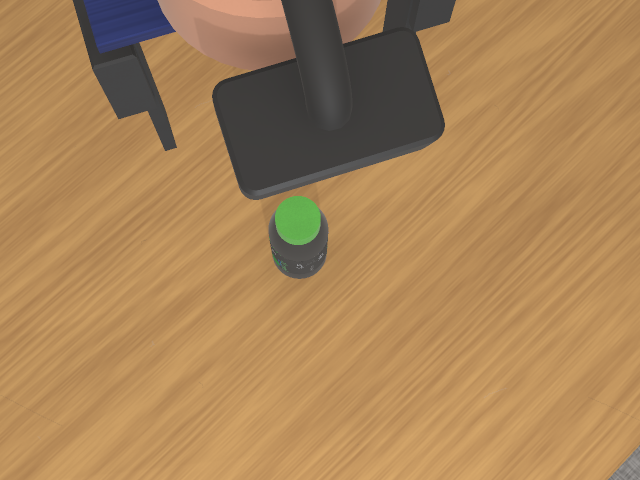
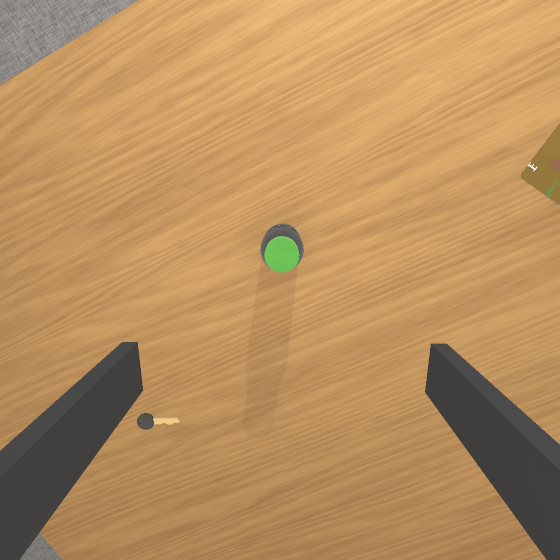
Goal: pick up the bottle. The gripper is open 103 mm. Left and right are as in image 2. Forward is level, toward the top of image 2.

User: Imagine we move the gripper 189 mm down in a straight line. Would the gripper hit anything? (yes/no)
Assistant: no
